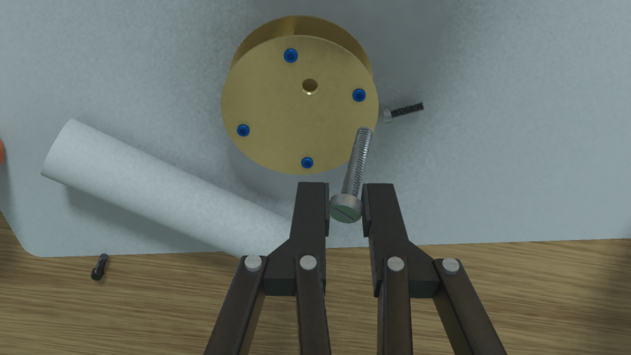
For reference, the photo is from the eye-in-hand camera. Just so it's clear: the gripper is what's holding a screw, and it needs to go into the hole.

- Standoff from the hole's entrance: 36.0 mm
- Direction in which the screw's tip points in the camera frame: [0.25, -0.76, 0.60]
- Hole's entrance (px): (309,86)
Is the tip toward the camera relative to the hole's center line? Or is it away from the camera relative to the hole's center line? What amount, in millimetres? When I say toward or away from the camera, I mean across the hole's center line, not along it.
Away, 2.2 mm
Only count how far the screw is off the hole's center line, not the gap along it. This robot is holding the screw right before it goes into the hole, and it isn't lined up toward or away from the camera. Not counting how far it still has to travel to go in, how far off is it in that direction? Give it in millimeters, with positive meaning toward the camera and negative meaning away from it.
-2.2 mm
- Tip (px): (365,131)
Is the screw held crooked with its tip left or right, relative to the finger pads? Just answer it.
Right
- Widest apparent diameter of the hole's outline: 15 px
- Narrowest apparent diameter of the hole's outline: 14 px
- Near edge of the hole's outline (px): (309,79)
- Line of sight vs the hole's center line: 27 degrees
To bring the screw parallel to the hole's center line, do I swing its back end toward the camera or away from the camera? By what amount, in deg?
Toward, 13 degrees
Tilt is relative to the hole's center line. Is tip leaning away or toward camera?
toward
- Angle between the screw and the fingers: 16 degrees
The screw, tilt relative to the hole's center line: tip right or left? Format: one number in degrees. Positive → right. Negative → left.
15
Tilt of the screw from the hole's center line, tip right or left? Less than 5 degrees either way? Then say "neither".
Right
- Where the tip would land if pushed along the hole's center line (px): (358,87)
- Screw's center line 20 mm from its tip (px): (354,172)
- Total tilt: 20 degrees
